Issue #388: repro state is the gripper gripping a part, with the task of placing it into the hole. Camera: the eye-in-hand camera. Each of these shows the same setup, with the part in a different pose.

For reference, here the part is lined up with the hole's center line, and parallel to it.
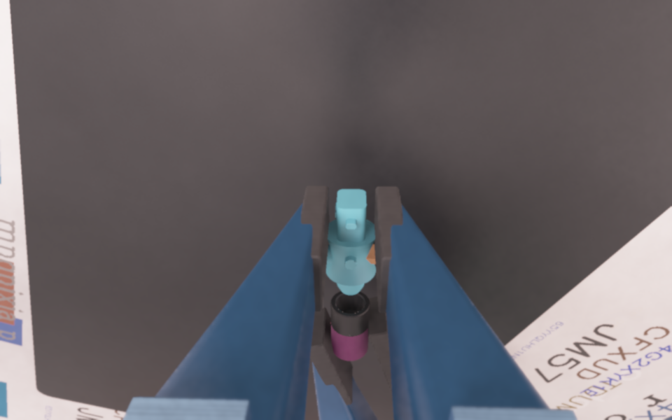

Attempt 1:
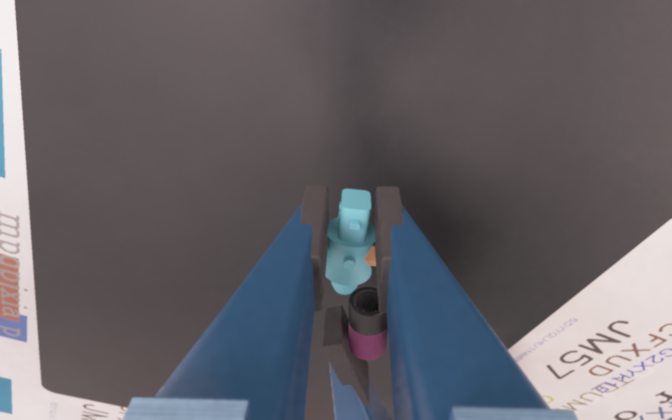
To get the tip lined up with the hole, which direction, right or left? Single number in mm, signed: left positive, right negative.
-9.4
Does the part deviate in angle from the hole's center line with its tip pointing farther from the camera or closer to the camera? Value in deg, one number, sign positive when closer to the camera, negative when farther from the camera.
1
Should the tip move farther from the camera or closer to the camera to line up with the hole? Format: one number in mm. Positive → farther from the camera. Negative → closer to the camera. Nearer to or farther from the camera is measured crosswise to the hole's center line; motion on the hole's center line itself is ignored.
-3.2
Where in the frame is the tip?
(343, 287)

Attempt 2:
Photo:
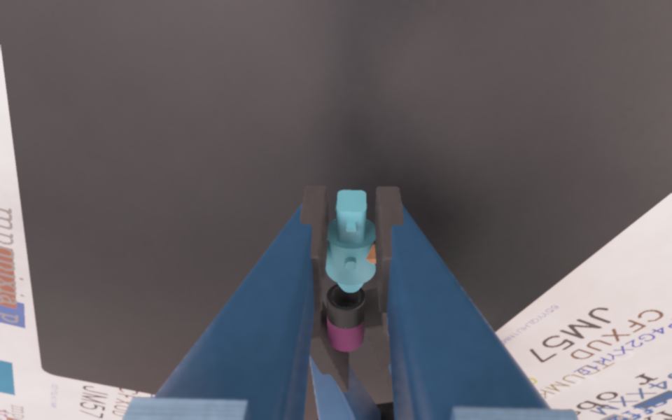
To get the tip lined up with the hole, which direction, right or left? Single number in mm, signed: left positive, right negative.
1.6
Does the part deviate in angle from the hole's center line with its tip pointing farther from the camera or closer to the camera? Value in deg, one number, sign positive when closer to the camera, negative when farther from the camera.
0
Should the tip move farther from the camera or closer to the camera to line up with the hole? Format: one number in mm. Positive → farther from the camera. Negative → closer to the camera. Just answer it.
0.1
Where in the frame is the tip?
(350, 285)

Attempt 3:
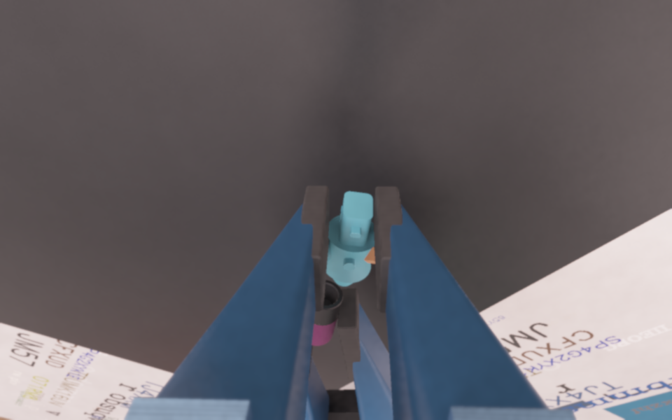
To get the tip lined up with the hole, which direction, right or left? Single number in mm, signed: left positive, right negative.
5.5
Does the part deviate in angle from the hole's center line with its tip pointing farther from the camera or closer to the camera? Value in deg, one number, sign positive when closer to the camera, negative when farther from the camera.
-5
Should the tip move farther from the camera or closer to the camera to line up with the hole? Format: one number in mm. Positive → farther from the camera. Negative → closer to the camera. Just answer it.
-2.7
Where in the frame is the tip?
(343, 278)

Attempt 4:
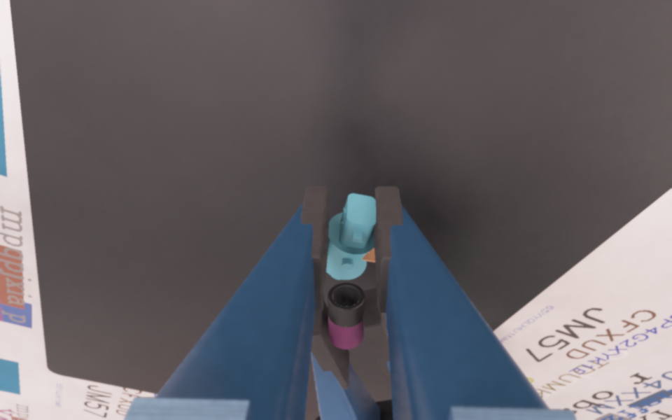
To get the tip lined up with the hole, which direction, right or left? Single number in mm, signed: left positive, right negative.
-3.1
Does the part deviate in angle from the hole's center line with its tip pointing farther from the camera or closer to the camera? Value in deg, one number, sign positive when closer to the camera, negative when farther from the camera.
-15
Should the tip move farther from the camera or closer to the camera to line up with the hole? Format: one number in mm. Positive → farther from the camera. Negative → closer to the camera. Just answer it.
-2.1
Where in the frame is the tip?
(338, 271)
